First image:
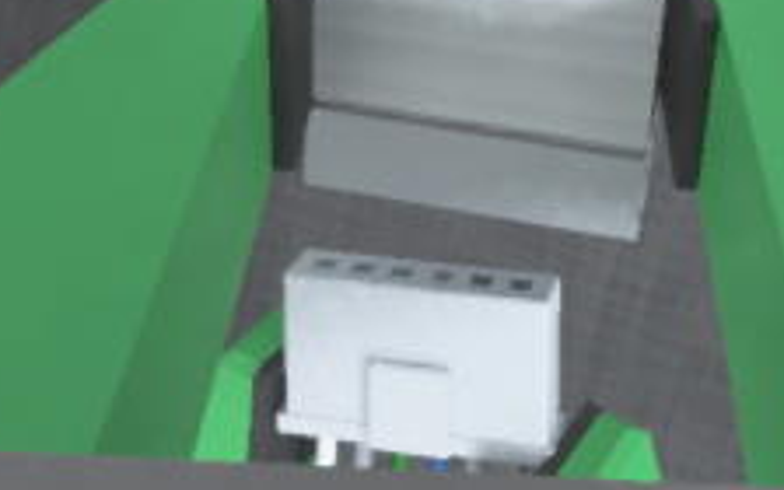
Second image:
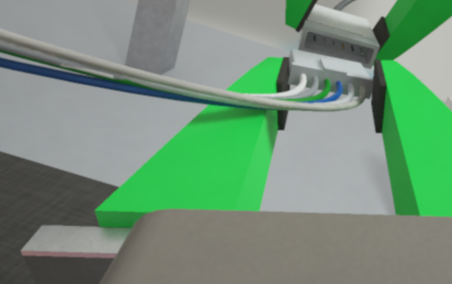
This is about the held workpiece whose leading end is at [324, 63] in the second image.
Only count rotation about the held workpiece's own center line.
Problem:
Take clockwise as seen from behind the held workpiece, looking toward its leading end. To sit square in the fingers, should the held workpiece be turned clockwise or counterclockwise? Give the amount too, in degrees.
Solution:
14° counterclockwise

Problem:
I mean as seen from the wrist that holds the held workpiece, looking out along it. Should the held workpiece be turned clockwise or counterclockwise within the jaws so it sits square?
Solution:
Counterclockwise

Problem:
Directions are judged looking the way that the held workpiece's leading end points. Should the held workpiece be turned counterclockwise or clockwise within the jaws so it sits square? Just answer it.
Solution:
Counterclockwise
